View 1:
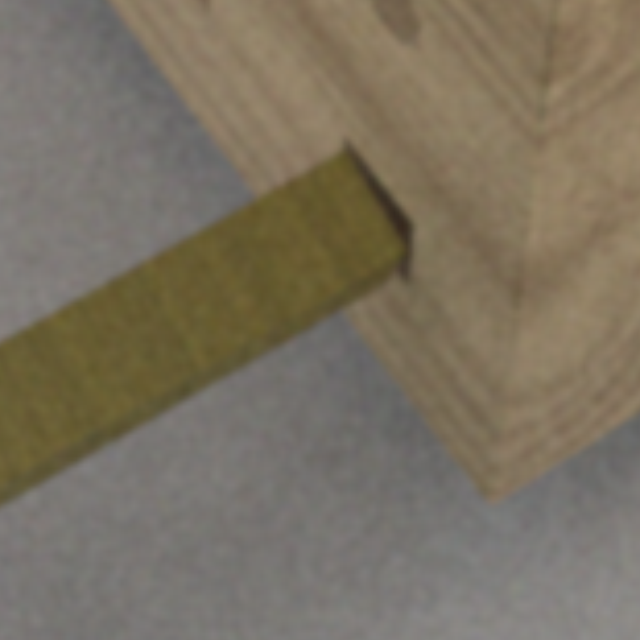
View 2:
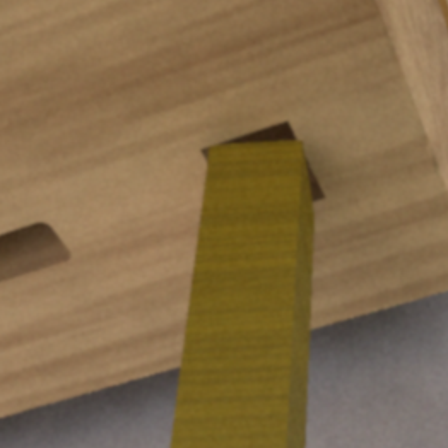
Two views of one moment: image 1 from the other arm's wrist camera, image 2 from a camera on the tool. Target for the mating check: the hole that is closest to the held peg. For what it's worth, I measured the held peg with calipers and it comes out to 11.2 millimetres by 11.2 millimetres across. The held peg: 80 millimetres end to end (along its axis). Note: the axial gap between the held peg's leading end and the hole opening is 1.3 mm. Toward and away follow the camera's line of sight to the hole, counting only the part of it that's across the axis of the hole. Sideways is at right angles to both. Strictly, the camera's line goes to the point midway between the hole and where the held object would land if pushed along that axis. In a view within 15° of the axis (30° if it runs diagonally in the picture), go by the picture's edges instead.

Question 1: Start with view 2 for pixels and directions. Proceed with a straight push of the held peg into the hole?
Not yet. Turn the held peg 16° counterclockwise, as seen from its rear end. Then push it straight in.

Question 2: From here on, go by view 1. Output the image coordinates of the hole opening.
[376, 210]

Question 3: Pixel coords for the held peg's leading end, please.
[365, 217]

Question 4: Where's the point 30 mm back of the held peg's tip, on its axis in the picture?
[92, 372]

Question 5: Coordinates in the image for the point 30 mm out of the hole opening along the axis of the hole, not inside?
[107, 367]

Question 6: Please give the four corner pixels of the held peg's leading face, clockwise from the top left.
[343, 149], [407, 251], [385, 285], [324, 185]

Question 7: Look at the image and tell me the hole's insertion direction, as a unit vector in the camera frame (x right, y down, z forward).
[0.83, -0.40, 0.38]

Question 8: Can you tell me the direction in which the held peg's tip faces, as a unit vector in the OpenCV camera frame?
[0.84, -0.40, 0.36]

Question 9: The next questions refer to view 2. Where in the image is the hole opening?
[264, 174]

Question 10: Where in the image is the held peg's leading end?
[264, 182]

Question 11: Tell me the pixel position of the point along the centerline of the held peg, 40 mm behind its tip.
[243, 424]

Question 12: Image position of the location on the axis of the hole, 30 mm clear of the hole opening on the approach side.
[252, 341]

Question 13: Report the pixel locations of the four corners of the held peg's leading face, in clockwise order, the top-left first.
[209, 145], [302, 140], [314, 216], [227, 221]

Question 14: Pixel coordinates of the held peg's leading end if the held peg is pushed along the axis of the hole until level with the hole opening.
[264, 175]

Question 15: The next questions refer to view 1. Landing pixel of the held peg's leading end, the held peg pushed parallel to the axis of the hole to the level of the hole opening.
[376, 211]

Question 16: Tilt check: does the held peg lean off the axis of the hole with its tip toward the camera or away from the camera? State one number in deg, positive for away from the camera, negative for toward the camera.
-1
